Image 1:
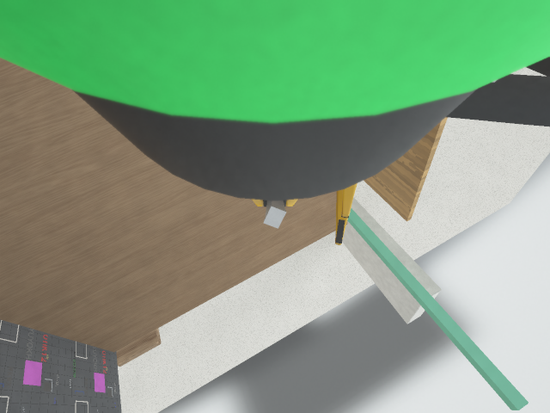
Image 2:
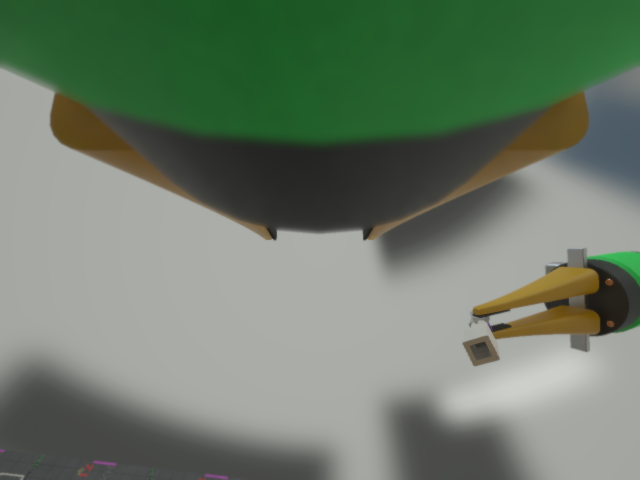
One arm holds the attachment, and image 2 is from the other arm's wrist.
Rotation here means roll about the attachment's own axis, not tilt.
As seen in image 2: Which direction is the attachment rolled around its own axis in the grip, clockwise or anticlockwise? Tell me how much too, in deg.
23 deg anticlockwise
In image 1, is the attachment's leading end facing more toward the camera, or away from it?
Away
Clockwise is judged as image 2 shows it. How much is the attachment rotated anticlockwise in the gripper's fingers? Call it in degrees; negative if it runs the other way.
23
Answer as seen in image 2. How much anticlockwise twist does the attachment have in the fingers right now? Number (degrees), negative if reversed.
23
